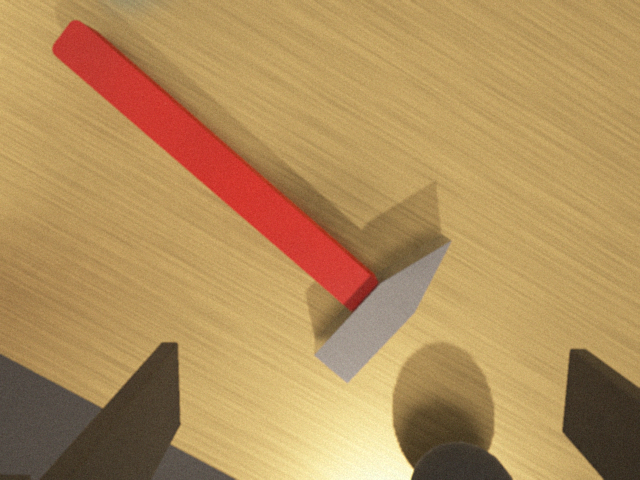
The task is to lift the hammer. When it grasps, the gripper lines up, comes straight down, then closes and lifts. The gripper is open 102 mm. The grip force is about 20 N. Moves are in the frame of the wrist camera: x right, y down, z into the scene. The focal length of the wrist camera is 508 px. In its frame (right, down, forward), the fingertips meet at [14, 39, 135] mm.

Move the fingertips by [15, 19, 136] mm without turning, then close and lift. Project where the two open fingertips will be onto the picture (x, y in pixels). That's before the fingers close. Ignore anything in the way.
[277, 346] and [469, 349]

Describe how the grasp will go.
It's held firmly, and lifts cleanly.

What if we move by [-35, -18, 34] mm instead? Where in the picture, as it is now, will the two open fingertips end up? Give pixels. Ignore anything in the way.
[102, 300] and [408, 305]
